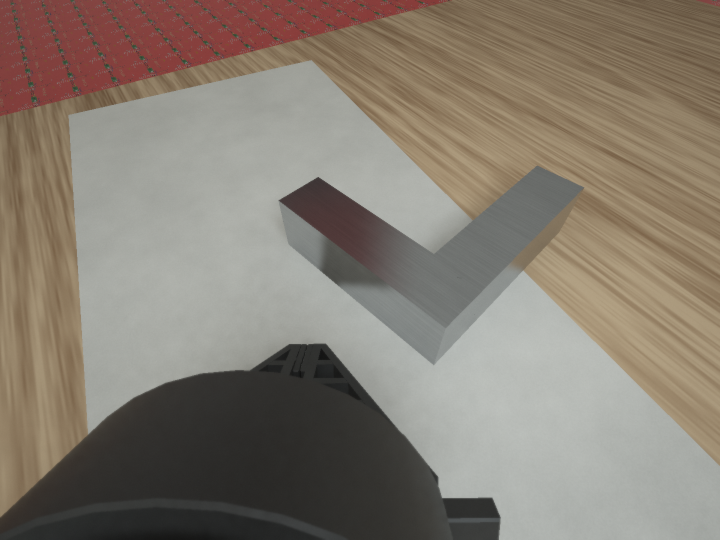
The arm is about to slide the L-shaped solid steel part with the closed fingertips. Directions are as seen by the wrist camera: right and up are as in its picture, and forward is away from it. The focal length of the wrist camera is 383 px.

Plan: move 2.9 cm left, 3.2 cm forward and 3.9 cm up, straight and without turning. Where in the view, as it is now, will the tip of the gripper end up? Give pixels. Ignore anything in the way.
(257, 265)

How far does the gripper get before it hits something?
All the way
